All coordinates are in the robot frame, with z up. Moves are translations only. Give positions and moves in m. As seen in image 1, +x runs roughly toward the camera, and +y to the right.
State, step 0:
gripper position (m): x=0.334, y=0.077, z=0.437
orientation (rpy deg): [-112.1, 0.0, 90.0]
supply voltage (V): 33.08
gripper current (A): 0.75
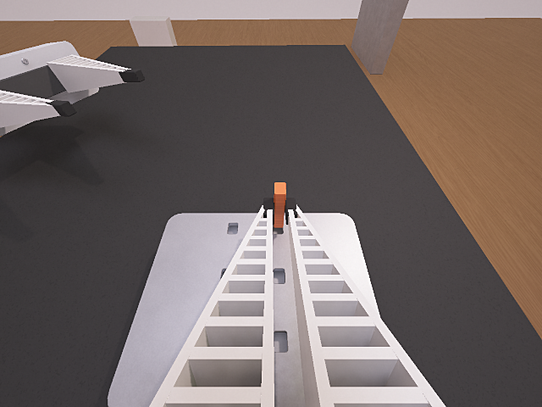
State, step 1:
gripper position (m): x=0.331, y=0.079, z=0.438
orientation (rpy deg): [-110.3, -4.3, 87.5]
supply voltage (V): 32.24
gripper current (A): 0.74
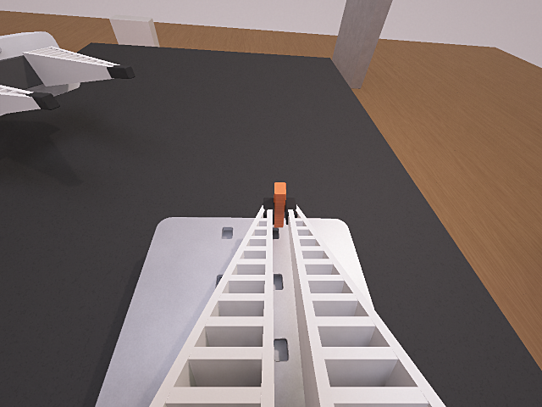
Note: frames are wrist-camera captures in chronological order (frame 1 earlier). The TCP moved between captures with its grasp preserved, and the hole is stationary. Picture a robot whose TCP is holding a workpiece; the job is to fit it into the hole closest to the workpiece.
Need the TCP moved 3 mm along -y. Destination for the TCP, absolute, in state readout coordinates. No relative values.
x=0.331, y=0.076, z=0.438
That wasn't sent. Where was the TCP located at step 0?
x=0.334, y=0.077, z=0.437
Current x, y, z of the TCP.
x=0.331, y=0.079, z=0.438
